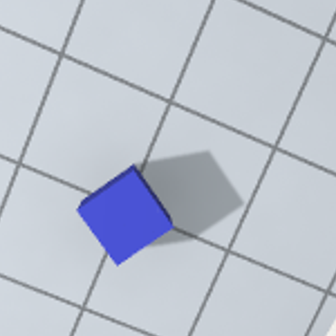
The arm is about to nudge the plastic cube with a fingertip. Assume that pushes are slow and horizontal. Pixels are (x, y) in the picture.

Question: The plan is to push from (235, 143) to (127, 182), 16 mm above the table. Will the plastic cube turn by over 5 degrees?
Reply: Yes
